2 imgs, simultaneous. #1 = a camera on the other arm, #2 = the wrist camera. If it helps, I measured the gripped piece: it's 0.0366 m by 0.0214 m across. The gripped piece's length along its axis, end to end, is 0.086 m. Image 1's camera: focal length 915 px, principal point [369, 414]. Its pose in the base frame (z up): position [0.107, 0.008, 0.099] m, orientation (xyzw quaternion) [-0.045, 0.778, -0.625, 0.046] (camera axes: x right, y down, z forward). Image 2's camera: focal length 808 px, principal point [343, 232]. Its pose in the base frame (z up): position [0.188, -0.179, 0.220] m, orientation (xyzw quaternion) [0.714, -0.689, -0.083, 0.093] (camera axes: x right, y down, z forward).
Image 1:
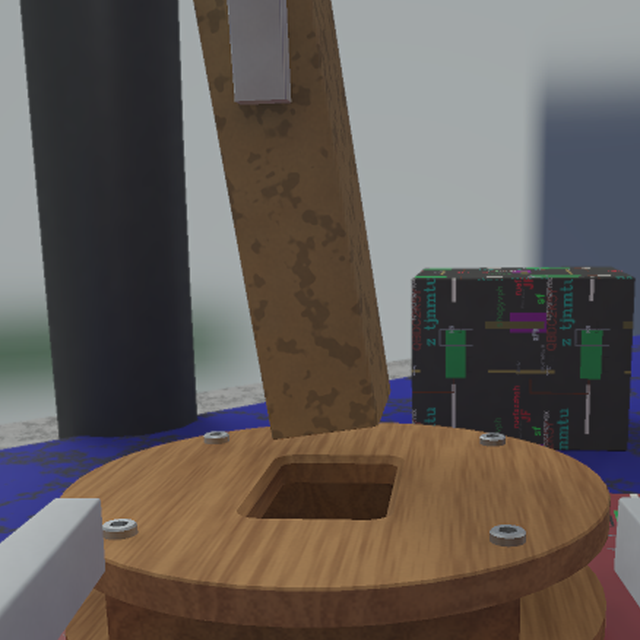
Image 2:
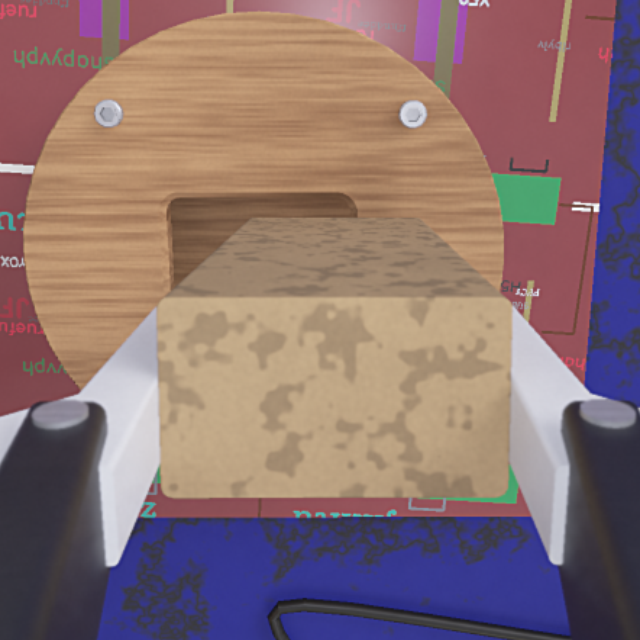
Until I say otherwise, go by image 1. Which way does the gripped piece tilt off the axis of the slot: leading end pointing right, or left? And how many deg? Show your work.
Leading end at [336, 413]
50 mm back along its center line: [297, 176]
If it were straight, that would be at [330, 172]
The difference has a component of 33.5 px left
At about 4.92 px/mm, that's 33.5 / 4.92 = 6.8 mm
Its tail end leans asin(6.8 / 50) = 8° that way, so its leading end points right
Final answer: Right, 8°
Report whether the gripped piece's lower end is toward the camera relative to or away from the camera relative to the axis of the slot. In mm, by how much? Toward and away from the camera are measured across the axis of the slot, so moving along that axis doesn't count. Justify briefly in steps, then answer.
Image 1: leading end at [336, 413], slot at [327, 483]
Image 2: leading end at [335, 268], slot at [259, 255]
Let g be the gap along the axis, d the offset away from image 1's camera, and s the offset to the right in image 1
s ≈ 2.1 mm
In image 1 it looks 14.9 mm out along the axis: 0.96 g + 0.29 d = 14.9
In image 2 it looks 16.0 mm across the axis (right is positive): 0.89 d + 0.45 s = 16.0
Solving: g = 10.4 mm, d = 16.9 mm
Final answer: Away, 16.9 mm
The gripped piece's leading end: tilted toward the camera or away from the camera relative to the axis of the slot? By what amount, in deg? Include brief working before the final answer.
If it were straight, the gripped piece would be seen about 78° from end-on
It's seen about 79° from end-on
Its tail end leans 79 - 78 = 1° away from the camera, so its leading end points toward the camera
Final answer: Toward, 1°
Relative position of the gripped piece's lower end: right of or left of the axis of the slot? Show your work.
Leading end at [336, 413], slot at [327, 483]
Gap along the axis ≈ 10.5 mm
Pushed straight in, it lands at [337, 460]
Its miss has a component of 10.1 px right
Scale that way ≈ 4.8 px/mm
Offset = 10.1 / 4.8 = 2.1 mm
Final answer: Right
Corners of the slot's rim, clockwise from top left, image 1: [283, 456], [398, 457], [384, 517], [241, 515]
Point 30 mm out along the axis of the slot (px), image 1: [323, 333]
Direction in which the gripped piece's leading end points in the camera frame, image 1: [0.15, 0.97, 0.20]
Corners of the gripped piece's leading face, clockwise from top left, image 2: [247, 217], [423, 217], [421, 318], [248, 318]
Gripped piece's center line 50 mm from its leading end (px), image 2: [335, 321]
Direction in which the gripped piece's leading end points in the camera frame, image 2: [-0.01, -0.11, 0.99]
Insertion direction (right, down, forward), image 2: [-0.01, -0.25, 0.97]
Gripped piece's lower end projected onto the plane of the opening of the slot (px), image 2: [335, 254]
